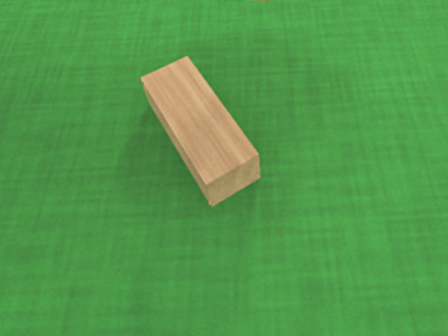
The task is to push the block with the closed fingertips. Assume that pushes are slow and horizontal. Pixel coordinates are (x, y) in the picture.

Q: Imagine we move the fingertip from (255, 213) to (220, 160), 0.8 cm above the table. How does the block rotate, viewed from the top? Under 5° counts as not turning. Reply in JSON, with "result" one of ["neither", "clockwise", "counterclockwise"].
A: {"result": "neither"}
